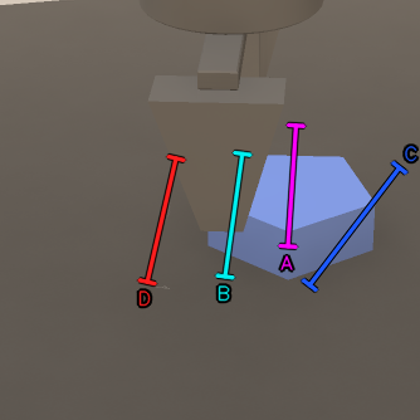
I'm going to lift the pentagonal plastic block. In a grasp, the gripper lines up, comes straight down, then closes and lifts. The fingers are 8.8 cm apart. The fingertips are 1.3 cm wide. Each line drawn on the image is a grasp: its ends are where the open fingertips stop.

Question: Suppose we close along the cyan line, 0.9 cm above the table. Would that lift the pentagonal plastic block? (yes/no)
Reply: yes
